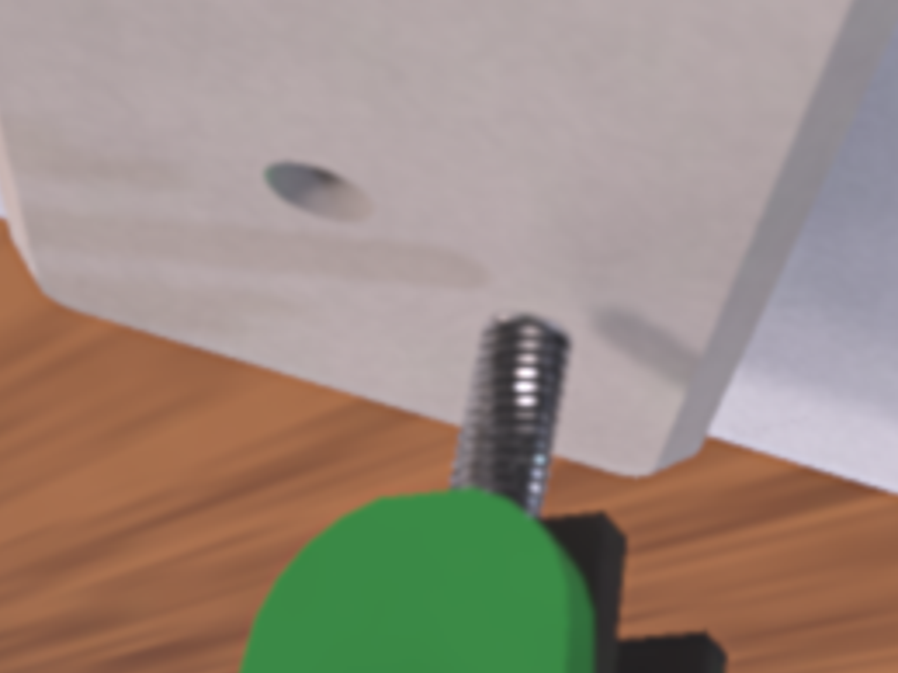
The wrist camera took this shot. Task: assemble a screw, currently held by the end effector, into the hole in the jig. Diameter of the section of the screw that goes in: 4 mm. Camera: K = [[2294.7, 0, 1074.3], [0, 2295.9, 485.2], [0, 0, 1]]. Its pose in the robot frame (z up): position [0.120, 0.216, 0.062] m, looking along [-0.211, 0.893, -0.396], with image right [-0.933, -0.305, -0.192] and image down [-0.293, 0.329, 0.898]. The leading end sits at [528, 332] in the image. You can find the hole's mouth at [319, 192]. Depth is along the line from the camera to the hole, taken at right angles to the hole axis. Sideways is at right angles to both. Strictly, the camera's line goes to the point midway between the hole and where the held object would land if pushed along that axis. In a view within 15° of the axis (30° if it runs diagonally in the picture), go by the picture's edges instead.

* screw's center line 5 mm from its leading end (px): [507, 436]
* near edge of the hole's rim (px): [324, 169]
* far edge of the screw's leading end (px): [519, 352]
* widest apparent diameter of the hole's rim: 117 px
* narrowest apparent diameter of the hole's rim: 47 px
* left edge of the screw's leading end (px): [482, 320]
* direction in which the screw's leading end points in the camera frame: [0.07, -0.90, 0.43]
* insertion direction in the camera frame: [0.19, -0.90, 0.40]
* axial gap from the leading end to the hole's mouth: 2.8 mm
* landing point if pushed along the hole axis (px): [547, 276]
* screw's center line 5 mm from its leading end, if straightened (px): [494, 436]
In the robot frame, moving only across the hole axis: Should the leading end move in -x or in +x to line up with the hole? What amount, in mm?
+x, 9.9 mm
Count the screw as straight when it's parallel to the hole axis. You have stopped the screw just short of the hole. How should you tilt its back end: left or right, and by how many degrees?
Left, 6°
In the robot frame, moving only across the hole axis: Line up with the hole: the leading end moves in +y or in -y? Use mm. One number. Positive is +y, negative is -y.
-1.1
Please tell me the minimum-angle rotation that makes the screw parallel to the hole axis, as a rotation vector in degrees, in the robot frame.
[-4, 6, 0]
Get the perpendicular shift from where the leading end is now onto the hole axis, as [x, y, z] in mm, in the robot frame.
[9.9, -1.1, 0.0]
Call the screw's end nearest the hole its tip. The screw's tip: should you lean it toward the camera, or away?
toward
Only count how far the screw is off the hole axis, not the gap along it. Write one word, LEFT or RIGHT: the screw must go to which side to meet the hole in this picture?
LEFT
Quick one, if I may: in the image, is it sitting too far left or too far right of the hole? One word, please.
right
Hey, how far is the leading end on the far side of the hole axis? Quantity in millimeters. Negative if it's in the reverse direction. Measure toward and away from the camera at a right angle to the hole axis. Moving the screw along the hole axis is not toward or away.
0.2
